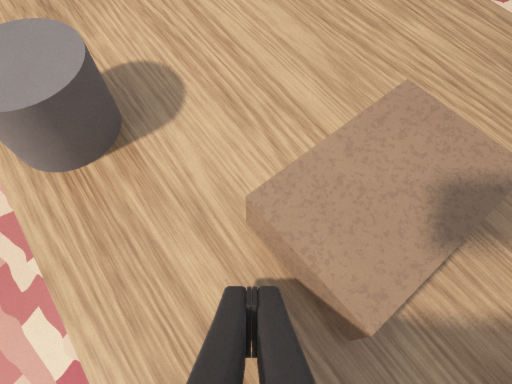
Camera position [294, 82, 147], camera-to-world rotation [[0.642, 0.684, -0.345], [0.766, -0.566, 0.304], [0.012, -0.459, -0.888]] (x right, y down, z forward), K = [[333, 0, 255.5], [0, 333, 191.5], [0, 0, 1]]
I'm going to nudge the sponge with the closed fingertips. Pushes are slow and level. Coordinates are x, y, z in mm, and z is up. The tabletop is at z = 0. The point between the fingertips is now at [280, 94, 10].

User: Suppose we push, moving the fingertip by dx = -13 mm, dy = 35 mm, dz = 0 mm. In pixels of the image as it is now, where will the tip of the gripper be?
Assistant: [294, 232]

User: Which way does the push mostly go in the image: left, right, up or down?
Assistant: up

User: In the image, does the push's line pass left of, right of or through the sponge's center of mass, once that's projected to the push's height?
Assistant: Left of it

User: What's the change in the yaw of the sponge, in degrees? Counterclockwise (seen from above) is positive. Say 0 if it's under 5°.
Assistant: -10
